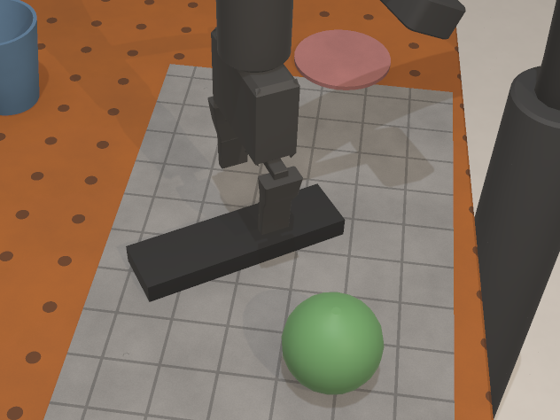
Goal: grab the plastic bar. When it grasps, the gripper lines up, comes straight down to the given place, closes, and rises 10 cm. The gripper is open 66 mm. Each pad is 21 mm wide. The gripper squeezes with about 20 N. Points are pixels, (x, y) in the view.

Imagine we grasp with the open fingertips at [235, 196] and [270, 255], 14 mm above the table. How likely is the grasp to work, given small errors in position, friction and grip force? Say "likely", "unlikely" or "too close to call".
too close to call
